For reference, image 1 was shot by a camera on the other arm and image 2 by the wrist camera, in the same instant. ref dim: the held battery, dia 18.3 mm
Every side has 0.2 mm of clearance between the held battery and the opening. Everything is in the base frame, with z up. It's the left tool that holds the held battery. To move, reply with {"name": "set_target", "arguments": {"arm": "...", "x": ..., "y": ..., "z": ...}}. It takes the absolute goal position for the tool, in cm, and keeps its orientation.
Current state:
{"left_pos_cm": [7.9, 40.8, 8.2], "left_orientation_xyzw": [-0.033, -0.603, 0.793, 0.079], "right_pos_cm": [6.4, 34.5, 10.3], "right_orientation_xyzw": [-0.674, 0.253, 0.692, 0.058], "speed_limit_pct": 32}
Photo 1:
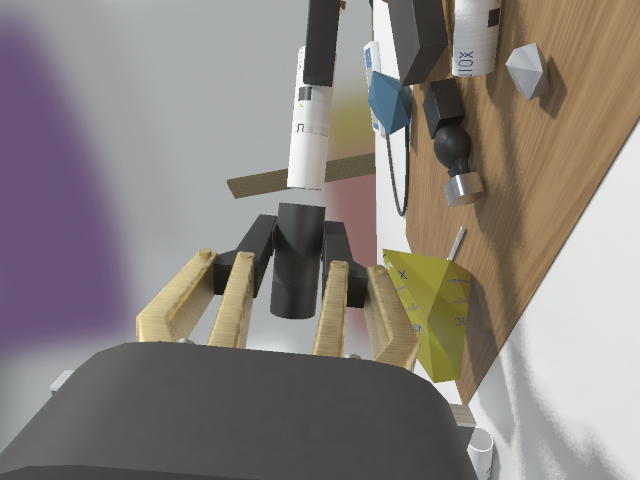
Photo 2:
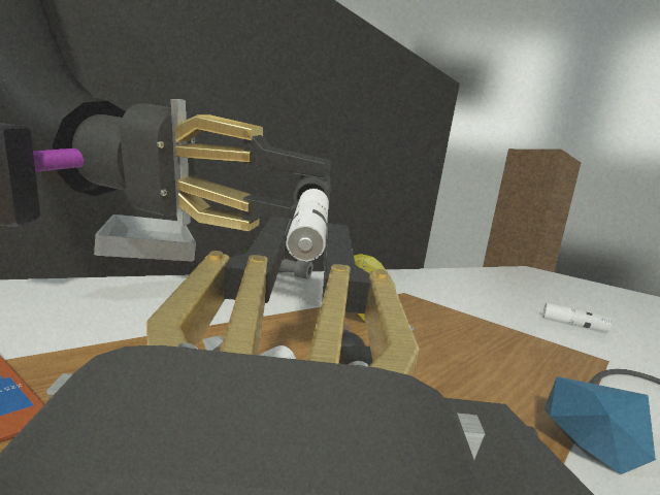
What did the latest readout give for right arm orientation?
[-0.674, 0.253, 0.692, 0.058]

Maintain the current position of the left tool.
{"name": "set_target", "arguments": {"arm": "left", "x": 7.9, "y": 40.8, "z": 8.2}}
